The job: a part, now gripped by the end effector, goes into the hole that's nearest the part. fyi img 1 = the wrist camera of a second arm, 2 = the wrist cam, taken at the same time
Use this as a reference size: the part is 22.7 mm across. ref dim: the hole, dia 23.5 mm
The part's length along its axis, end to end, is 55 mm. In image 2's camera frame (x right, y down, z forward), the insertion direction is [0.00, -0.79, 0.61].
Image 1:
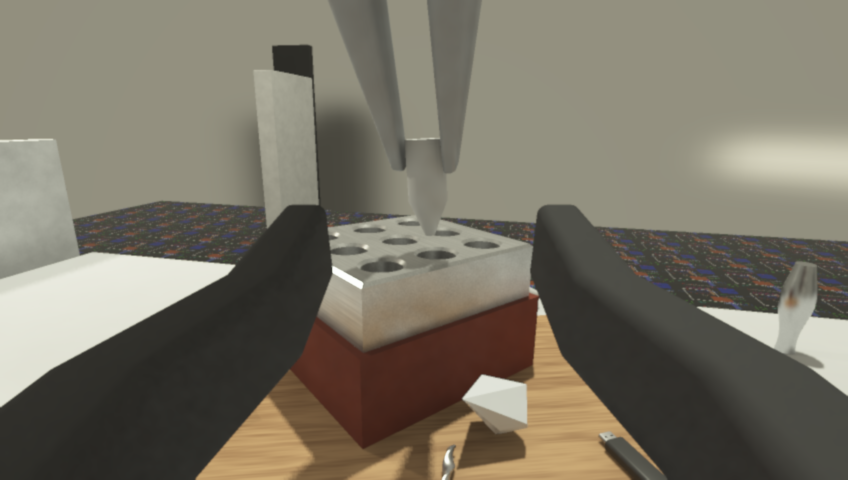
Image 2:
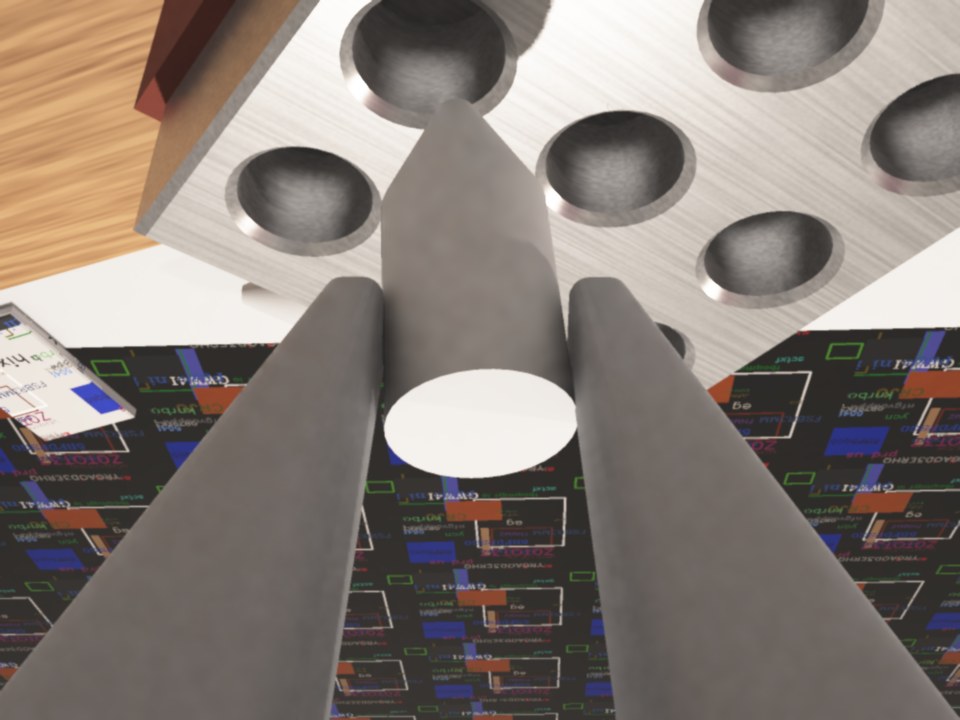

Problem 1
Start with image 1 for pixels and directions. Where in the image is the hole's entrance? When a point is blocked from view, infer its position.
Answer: (436, 252)
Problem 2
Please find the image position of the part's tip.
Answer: (430, 234)
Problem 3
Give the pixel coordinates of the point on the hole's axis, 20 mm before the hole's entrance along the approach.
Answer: (436, 219)
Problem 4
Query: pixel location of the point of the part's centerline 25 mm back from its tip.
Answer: (427, 192)
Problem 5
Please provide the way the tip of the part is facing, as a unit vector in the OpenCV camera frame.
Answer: [0.05, 0.97, 0.25]
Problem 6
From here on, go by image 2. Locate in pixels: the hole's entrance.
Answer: (428, 62)
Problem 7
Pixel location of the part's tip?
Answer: (455, 113)
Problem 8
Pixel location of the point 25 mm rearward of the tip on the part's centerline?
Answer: (466, 237)
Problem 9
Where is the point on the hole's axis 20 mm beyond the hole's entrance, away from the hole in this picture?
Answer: (424, 153)
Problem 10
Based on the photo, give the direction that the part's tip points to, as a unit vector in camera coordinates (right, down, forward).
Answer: [-0.07, -0.79, 0.61]
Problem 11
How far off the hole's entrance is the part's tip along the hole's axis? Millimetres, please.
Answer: 10.5 mm
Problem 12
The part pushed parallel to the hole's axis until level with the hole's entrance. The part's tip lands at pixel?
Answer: (456, 67)
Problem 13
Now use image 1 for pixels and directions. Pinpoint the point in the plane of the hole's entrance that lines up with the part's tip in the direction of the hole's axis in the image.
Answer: (429, 251)
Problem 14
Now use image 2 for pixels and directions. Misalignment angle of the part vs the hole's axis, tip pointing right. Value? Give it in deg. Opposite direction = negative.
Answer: -4
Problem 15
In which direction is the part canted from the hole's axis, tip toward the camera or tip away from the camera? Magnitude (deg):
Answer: 0 degrees
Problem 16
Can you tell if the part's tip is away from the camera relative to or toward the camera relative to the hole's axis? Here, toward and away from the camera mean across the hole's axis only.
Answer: Away
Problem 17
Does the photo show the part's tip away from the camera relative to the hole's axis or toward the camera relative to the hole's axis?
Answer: Away
